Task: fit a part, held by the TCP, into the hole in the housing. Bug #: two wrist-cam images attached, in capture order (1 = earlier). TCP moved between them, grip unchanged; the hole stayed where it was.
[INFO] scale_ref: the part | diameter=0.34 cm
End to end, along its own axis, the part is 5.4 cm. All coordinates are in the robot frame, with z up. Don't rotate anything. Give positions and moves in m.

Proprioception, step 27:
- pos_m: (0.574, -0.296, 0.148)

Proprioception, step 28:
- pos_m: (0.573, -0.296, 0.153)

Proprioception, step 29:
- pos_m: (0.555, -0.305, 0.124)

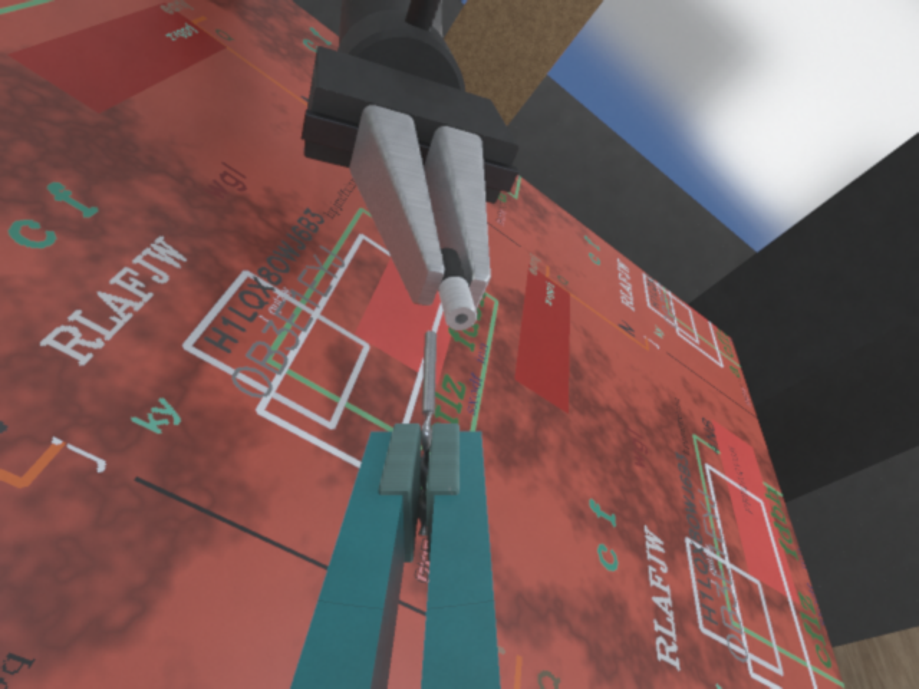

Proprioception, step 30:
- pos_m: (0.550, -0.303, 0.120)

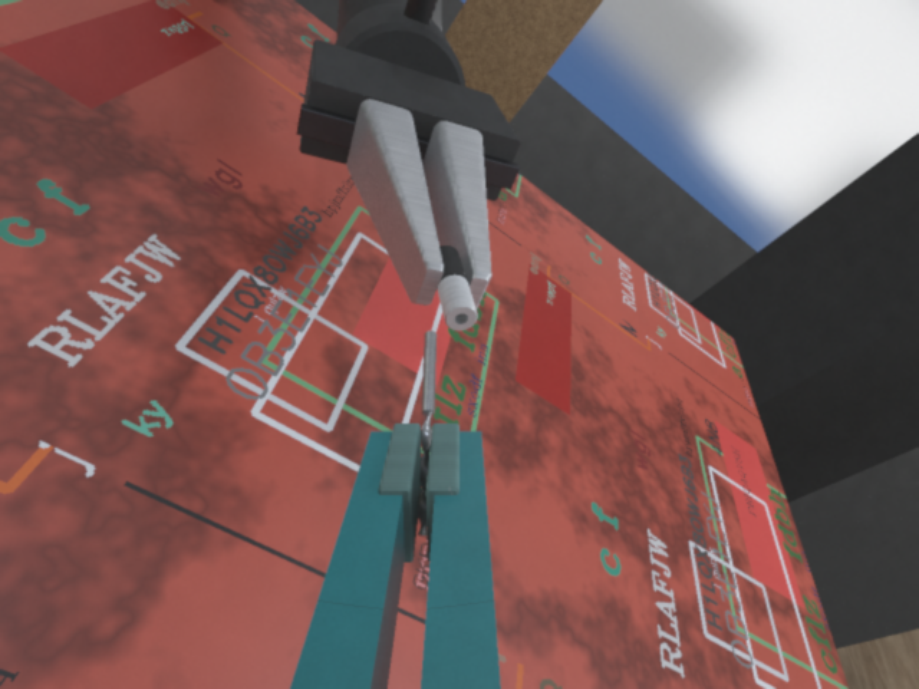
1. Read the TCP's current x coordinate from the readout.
0.550 m
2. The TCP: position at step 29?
(0.555, -0.305, 0.124)
